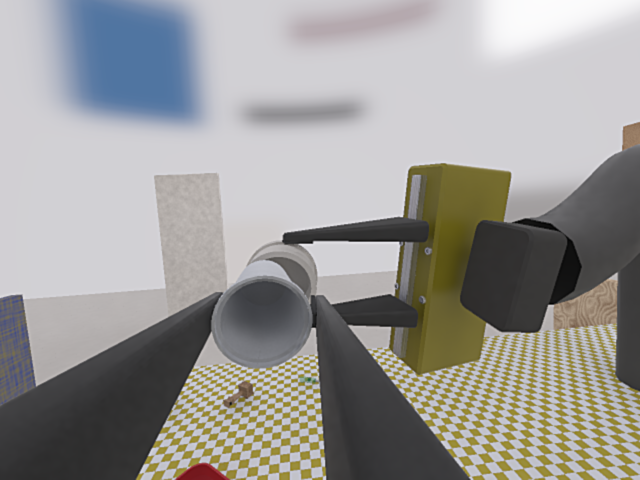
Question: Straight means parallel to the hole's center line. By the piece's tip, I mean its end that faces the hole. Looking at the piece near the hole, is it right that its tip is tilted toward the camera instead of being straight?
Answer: No

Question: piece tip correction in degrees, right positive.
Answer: 7

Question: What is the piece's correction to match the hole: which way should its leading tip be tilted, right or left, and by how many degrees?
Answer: Right, 7 degrees

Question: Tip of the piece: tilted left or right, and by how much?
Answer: Left by 7°

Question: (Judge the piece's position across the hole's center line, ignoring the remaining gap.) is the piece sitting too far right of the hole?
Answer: no

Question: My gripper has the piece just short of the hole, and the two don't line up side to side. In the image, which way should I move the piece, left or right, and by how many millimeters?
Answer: Right, 8.0 mm

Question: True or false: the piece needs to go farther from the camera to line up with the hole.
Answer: True
